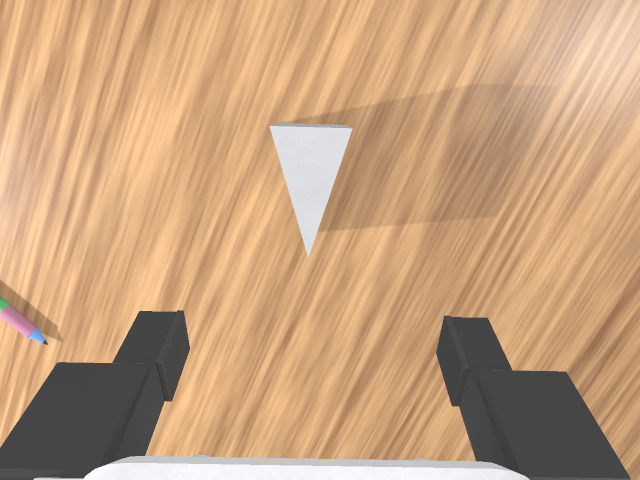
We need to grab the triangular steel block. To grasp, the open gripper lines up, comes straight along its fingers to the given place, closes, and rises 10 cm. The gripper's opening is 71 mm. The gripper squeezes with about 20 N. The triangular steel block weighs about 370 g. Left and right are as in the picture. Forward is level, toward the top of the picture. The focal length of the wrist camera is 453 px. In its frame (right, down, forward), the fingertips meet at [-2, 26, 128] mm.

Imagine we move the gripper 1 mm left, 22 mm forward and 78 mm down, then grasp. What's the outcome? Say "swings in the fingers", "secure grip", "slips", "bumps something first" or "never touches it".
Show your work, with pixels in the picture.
Open fingertips: [229, 199] and [393, 202]
Their height above the table: 52 mm
Way in: clear.
Between the pads: nothing. They close 6 mm short of it.
Answer: never touches it

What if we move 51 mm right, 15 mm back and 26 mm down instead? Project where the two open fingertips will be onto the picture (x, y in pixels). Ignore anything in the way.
[359, 332] and [563, 336]

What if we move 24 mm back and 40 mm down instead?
[221, 338] and [408, 341]
